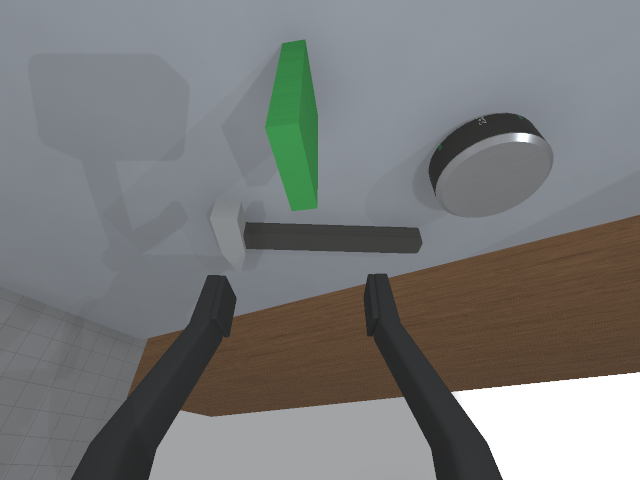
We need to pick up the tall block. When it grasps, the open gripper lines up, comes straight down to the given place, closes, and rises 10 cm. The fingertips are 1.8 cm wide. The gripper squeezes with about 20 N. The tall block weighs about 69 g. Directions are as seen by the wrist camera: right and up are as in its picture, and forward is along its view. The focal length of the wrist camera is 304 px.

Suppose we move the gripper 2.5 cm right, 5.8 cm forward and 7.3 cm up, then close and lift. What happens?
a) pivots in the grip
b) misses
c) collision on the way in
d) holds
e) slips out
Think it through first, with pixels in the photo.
Open fingertips: [303, 145] and [393, 144]
Their height above the table: 6.6 cm
Way in: a finger hits the tall block at [301, 193].
Answer: c
